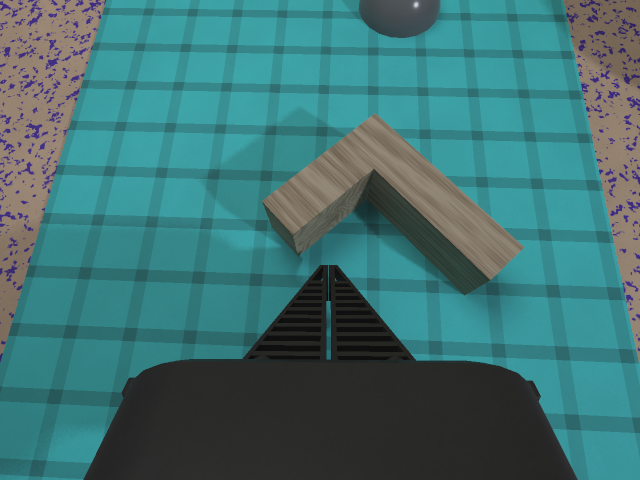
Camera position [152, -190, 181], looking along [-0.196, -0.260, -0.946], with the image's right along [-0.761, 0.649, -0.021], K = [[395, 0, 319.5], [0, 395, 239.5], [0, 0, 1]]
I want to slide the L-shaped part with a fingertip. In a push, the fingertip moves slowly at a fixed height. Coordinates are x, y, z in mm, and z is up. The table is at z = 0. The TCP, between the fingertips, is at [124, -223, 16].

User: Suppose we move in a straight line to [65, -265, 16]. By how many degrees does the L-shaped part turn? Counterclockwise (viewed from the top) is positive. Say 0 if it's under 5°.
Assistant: -39

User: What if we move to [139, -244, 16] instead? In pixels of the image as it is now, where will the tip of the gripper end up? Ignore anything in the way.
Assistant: [270, 255]

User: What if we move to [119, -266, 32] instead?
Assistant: [271, 179]

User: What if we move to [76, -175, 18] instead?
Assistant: [491, 279]
